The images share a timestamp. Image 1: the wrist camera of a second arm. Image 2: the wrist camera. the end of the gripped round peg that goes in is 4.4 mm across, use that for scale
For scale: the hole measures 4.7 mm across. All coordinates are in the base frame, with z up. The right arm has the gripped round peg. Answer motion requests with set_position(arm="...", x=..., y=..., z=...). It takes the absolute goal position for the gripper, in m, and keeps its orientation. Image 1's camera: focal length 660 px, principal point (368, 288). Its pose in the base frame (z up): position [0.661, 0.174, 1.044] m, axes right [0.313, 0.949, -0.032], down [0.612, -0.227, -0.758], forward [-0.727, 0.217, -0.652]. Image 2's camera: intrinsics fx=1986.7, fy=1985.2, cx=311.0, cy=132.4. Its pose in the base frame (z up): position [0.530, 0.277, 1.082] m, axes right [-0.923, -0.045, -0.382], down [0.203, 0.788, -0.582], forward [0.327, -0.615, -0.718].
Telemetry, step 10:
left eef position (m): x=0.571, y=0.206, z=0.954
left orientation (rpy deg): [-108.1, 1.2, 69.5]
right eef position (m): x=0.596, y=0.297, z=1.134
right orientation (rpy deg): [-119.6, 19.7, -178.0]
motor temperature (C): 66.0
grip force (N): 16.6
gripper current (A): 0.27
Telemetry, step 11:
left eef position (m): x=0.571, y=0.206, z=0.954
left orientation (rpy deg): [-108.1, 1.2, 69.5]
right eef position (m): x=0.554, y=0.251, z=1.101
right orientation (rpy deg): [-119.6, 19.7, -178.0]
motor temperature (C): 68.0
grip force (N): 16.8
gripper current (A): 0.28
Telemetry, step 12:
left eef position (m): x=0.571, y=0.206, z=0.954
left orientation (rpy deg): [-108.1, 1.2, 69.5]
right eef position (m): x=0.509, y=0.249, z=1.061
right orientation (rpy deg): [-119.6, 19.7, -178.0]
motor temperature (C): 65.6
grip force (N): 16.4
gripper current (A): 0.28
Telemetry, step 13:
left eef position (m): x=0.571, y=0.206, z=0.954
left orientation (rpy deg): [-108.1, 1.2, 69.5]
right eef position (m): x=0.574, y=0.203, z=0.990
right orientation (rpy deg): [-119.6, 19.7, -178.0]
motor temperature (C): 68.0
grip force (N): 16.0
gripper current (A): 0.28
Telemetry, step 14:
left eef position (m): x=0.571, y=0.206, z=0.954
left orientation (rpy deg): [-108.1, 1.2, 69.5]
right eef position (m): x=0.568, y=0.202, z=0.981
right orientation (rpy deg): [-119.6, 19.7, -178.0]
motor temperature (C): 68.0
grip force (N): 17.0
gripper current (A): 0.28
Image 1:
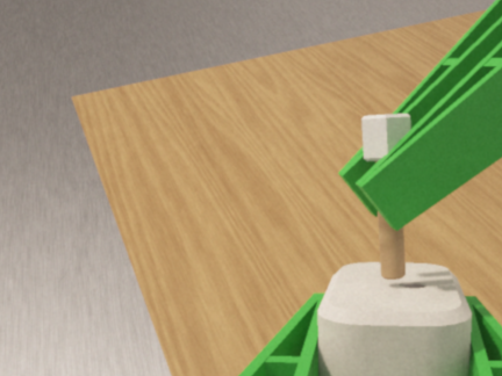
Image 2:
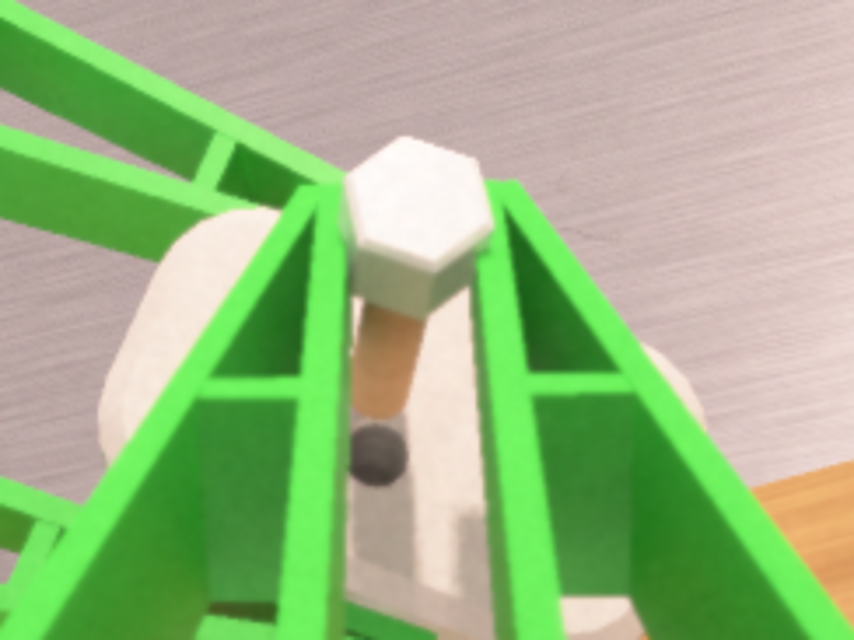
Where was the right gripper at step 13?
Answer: x=0.574, y=0.203, z=0.990
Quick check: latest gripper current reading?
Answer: 0.28 A
